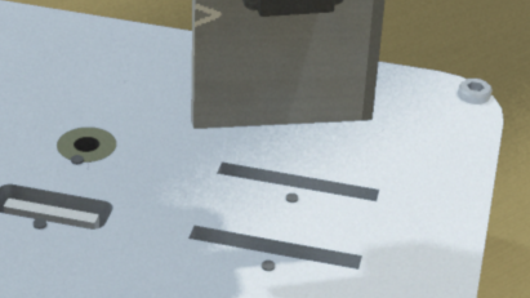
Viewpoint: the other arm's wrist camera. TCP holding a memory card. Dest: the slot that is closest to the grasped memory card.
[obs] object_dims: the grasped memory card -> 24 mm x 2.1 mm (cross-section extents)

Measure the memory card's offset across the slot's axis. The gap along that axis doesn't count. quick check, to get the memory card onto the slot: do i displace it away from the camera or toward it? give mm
away from the camera, 0.9 mm

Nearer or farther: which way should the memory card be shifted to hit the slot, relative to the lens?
Farther

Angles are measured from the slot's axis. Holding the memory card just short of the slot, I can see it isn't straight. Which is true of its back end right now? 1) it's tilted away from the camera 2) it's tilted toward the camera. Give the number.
1

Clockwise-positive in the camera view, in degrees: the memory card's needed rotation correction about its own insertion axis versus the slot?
24.4°
